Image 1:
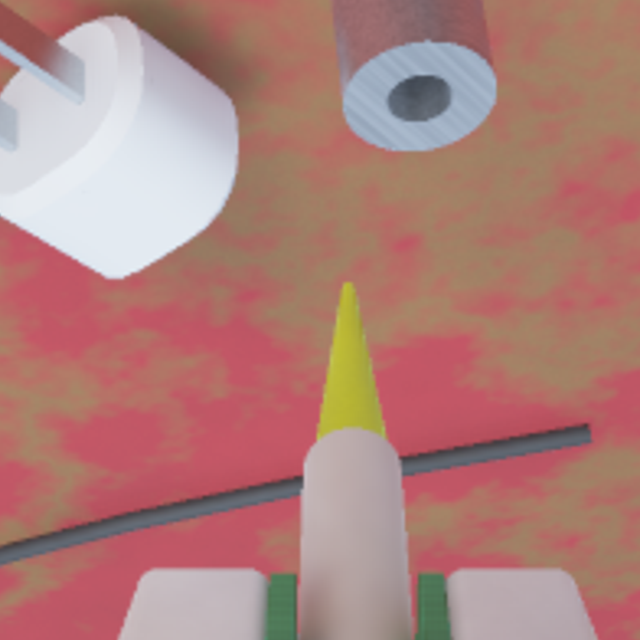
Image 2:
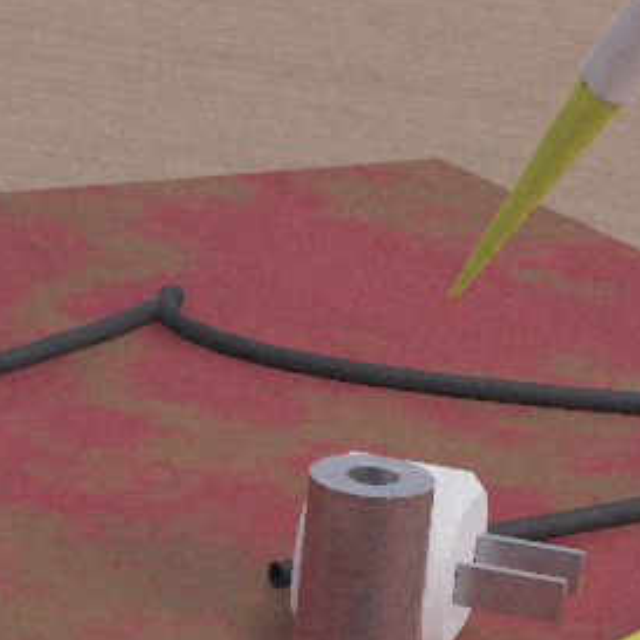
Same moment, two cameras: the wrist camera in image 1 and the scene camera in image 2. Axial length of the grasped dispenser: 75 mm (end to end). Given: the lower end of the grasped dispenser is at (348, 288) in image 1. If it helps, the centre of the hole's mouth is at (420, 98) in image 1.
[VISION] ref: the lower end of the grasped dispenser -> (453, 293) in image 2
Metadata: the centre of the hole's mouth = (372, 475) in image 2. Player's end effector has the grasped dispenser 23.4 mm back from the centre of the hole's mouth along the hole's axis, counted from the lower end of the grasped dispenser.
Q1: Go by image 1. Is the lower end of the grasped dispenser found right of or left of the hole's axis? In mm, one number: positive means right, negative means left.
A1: -9.7
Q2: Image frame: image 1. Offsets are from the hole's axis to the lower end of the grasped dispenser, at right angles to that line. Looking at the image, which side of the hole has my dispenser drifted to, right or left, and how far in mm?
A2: Left, 9.7 mm
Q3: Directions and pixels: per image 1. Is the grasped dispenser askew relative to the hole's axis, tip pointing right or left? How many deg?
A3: 1° right
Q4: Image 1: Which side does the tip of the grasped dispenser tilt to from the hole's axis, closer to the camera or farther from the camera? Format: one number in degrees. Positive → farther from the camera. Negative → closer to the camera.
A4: 33
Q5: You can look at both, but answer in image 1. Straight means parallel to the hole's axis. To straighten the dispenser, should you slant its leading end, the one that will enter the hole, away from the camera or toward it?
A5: toward
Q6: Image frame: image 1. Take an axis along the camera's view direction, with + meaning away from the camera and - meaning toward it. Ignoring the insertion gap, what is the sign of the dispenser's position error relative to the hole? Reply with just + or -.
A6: -
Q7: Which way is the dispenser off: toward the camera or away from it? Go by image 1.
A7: Toward the camera, 1.4 mm.
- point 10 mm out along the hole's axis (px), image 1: (430, 175)
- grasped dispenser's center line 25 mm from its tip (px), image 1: (350, 397)
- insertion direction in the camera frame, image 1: [-0.09, -0.91, 0.41]
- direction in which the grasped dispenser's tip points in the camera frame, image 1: [0.00, -0.54, 0.84]
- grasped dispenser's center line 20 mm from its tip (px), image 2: (531, 187)
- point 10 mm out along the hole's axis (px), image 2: (380, 401)
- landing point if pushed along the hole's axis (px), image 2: (434, 467)
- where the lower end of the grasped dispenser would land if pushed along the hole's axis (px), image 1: (327, 103)
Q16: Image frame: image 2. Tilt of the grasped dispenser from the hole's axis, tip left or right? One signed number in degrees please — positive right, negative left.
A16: -24
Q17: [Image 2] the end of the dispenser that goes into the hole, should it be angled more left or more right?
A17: right
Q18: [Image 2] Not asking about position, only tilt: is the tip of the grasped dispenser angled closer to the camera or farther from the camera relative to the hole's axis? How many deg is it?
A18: 24° farther
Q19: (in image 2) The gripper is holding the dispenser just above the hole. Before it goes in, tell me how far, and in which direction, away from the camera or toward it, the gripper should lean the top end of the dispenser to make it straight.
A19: 24 degrees, away from the camera
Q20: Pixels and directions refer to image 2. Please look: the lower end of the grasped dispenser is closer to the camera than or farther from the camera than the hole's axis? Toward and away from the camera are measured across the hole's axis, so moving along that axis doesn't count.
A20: farther
